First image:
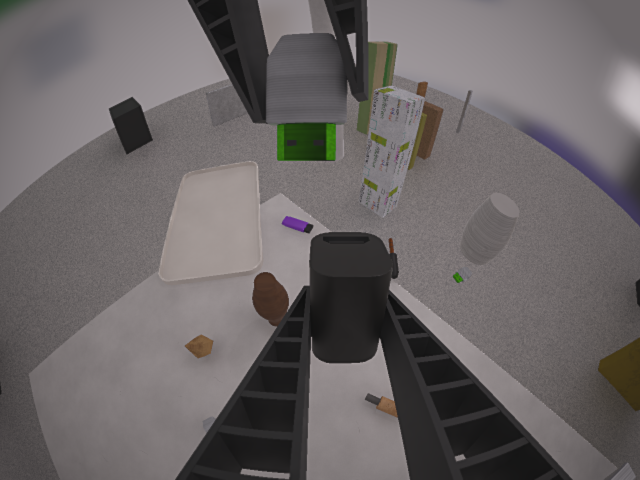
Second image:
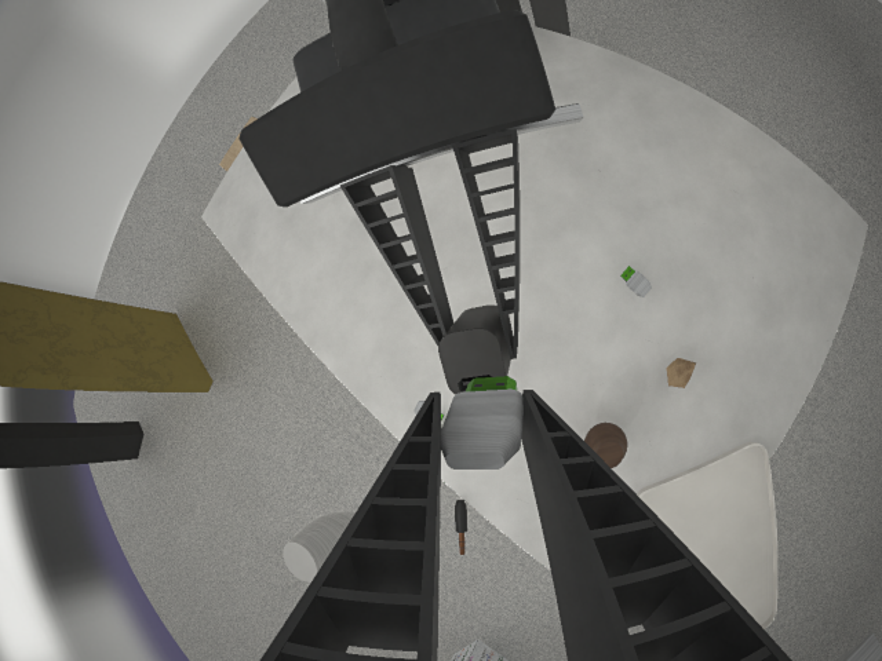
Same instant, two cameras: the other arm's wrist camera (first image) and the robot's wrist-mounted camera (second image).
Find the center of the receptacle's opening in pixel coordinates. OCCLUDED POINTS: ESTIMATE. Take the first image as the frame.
[346, 239]

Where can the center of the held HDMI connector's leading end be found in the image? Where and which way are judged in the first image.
[306, 160]

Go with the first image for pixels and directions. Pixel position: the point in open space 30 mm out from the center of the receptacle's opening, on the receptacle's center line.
[350, 142]

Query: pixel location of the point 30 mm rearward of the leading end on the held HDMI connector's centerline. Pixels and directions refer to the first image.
[307, 43]

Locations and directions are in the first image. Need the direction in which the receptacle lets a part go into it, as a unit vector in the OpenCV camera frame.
[0.00, 0.90, 0.44]

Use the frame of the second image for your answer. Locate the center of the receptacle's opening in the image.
[477, 382]

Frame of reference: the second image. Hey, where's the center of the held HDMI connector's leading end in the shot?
[492, 383]

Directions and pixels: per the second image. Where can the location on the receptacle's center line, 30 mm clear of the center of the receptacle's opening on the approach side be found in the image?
[459, 426]

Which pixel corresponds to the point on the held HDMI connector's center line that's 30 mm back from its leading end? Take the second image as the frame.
[475, 456]

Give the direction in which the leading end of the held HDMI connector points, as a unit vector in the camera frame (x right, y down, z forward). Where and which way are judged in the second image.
[0.24, -0.42, 0.88]

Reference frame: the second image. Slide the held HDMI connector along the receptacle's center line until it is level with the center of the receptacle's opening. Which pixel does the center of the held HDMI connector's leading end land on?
[501, 350]

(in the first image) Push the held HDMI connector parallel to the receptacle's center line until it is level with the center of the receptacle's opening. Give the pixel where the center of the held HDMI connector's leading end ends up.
[308, 257]

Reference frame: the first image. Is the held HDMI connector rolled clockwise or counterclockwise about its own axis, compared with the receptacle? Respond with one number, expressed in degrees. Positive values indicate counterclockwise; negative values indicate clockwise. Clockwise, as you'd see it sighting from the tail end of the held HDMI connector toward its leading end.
-4

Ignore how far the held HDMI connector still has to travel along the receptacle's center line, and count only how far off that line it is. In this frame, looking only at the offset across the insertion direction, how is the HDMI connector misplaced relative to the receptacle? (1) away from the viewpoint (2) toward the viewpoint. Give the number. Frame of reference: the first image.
2

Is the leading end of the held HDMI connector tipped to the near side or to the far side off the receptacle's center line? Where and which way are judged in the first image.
Near side

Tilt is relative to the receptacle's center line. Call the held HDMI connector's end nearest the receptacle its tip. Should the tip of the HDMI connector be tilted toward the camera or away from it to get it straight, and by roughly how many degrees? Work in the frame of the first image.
Away from the camera, 6°

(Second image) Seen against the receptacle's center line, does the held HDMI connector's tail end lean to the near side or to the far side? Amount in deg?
Far side, 6°

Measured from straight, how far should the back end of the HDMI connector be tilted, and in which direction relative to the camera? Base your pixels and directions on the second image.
6°, toward the camera

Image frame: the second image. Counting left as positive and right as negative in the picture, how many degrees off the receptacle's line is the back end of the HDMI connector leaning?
-3°

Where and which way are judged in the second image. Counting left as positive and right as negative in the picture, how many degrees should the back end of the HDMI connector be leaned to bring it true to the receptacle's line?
3°
